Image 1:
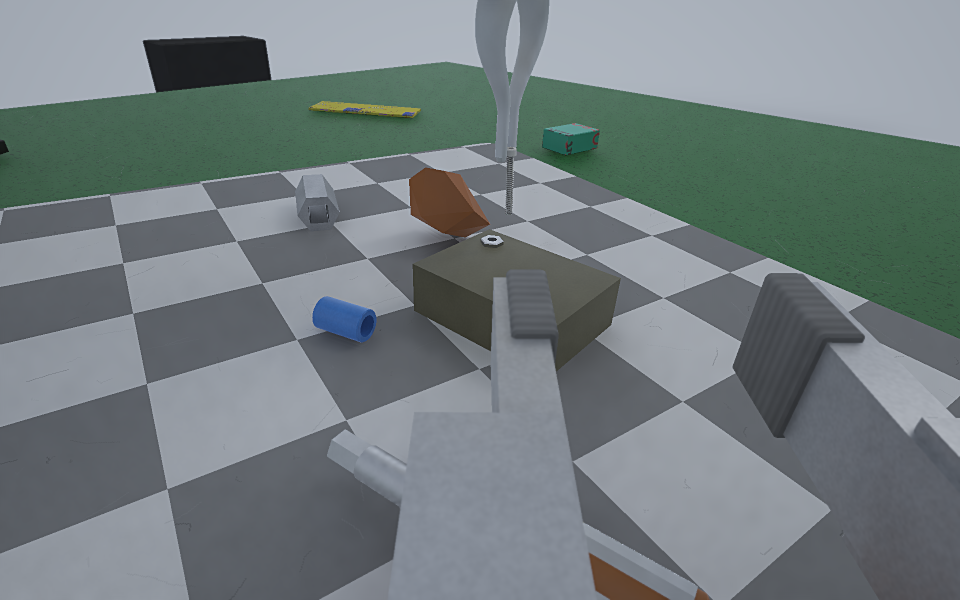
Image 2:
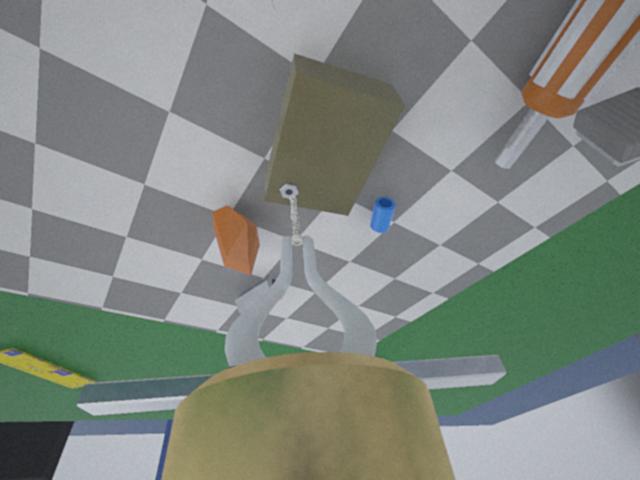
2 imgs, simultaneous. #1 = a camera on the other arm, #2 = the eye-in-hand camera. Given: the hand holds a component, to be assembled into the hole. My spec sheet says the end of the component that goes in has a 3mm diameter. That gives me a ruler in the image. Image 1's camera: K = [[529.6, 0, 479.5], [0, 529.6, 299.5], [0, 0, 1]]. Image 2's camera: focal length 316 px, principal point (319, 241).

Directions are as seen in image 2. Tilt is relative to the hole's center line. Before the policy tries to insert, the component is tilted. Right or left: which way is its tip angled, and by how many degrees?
Left, 2 degrees

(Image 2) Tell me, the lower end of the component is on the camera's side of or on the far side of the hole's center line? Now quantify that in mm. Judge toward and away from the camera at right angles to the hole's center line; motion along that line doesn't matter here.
7.4 mm to the camera's side

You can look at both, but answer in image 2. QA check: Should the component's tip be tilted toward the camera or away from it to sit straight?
The tip should be tilted 2° away from the camera.

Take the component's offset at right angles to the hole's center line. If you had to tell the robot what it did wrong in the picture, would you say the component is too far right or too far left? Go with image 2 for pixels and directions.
I'd say it's too far right.

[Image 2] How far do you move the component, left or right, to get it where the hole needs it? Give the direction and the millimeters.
1.8 mm left
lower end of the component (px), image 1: (508, 213)
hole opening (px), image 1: (492, 239)
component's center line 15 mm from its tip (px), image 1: (509, 177)
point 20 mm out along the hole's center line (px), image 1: (494, 194)
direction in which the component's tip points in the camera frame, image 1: [0.01, 0.85, 0.53]
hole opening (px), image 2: (289, 192)
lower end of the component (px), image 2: (293, 198)
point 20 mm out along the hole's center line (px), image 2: (290, 219)
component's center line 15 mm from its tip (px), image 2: (295, 222)
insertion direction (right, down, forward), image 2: [-0.09, -0.74, 0.67]
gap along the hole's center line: 13.7 mm
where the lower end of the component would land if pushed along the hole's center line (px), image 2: (292, 180)
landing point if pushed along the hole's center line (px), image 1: (506, 244)

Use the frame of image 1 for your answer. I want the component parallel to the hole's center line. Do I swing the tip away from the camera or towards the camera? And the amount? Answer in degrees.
1 degree towards
